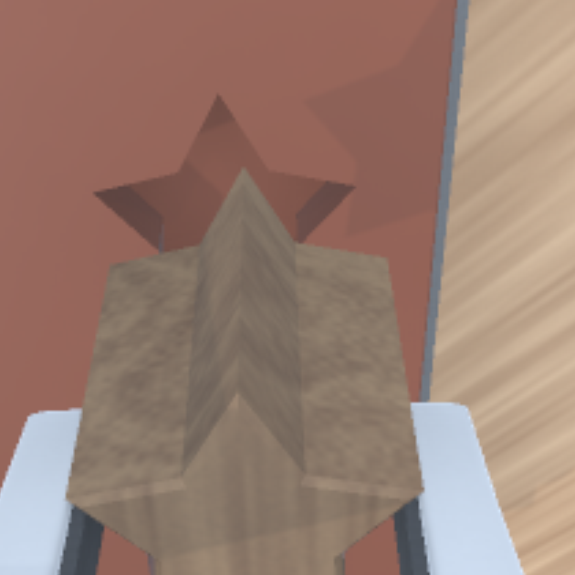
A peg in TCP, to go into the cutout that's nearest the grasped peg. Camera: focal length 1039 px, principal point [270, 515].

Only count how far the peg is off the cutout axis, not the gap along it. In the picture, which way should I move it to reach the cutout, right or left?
left

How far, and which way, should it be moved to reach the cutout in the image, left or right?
3 mm left

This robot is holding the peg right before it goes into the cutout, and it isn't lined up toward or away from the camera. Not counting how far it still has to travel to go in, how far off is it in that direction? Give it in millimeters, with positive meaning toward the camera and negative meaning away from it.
+3 mm

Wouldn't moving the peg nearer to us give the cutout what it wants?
No
